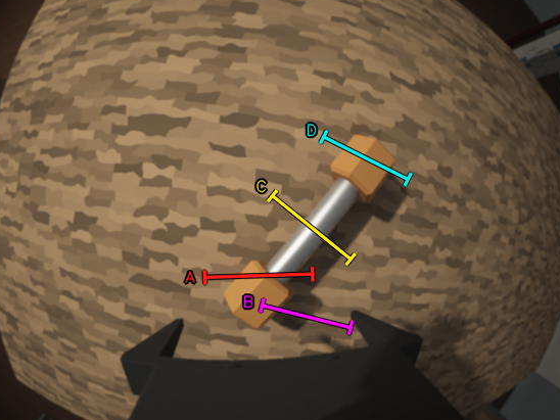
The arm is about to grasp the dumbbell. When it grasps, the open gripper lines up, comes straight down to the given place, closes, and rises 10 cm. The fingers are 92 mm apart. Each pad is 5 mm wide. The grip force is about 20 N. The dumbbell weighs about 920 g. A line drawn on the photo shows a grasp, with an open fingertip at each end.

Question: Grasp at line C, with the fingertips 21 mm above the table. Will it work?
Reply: Yes.
